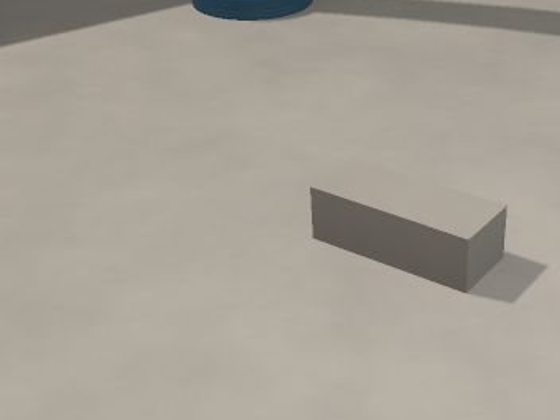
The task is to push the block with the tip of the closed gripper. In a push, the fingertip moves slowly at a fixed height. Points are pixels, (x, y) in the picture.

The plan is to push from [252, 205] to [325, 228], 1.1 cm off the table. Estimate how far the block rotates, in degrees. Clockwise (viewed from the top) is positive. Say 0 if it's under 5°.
0
